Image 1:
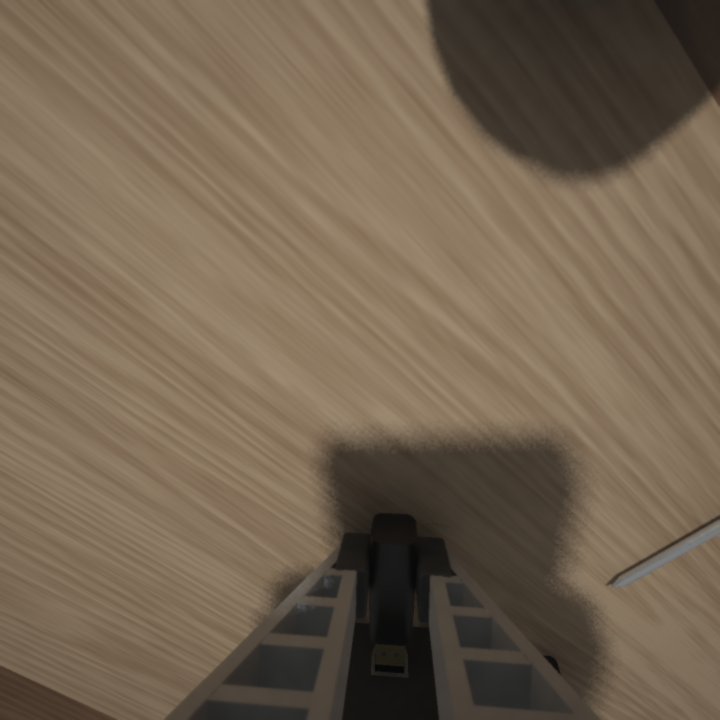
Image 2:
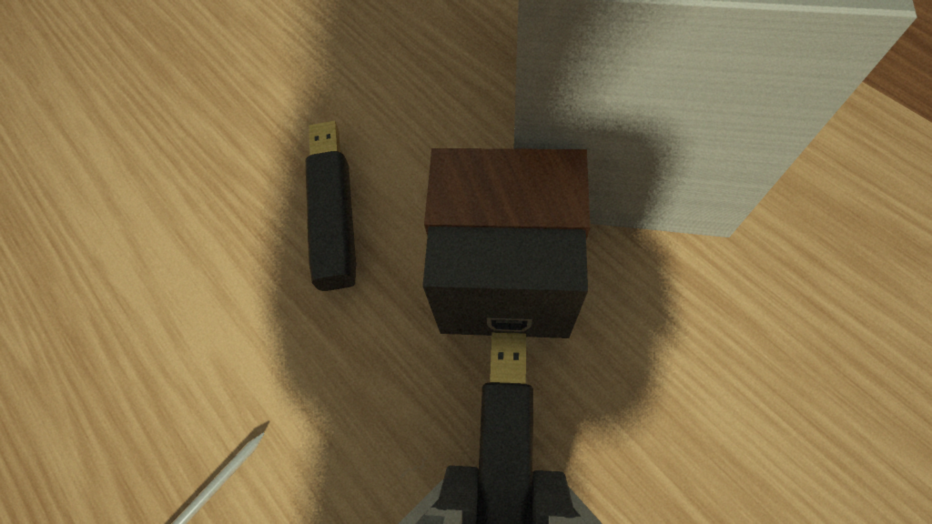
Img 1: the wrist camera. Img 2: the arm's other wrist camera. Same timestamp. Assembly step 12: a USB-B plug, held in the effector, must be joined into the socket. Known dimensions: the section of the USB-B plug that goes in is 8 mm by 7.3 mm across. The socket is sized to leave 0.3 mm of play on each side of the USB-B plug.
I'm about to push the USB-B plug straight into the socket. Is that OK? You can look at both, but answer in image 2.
Yes. It's lined up and straight, so slide it straight in.
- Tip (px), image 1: [389, 652]
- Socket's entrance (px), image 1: [389, 657]
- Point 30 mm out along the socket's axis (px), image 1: [391, 593]
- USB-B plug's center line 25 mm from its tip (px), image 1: [391, 598]
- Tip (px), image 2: [508, 336]
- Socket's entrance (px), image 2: [509, 325]
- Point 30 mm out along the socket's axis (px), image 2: [505, 456]
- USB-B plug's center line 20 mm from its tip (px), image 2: [506, 422]
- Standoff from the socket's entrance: 3 mm
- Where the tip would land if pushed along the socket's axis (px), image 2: [509, 325]
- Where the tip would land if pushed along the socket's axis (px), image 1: [389, 657]
